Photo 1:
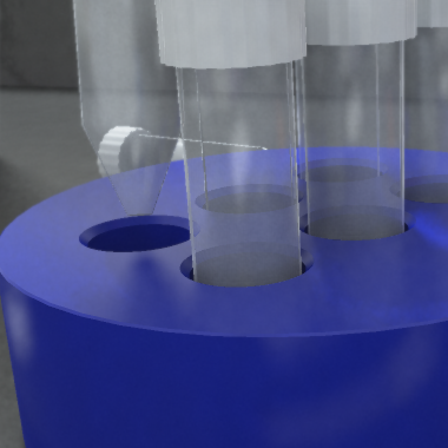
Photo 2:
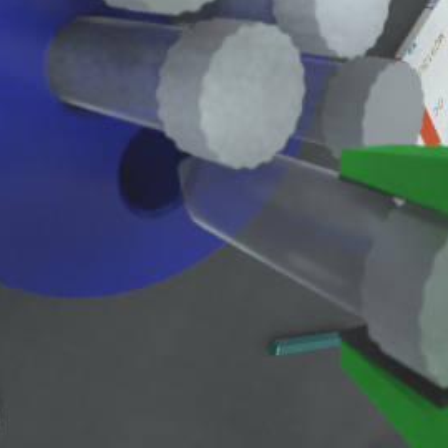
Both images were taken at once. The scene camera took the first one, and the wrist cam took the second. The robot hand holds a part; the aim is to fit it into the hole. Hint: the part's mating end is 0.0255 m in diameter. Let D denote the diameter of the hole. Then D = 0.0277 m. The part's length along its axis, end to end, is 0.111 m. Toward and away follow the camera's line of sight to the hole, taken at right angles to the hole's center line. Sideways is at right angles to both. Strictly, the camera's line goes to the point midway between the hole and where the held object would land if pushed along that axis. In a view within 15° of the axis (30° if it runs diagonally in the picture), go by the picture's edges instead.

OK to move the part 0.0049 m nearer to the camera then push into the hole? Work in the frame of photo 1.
Not yet. That move goes the wrong way. Swing the part's tail end 2° to the left and 12° nearer to the camera, pivoting on its tip. Shift the part 0.0049 m further from the camera. Then guide it straight in.
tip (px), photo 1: (139, 214)
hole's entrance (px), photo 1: (140, 232)
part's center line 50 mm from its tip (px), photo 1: (126, 13)
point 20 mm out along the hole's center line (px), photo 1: (132, 157)
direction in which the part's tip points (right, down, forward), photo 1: [0.04, 0.99, 0.14]
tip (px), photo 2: (187, 168)
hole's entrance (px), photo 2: (161, 167)
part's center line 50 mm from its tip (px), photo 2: (280, 209)
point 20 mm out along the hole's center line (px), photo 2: (204, 182)
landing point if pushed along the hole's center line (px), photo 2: (174, 164)
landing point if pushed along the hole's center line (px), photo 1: (142, 238)
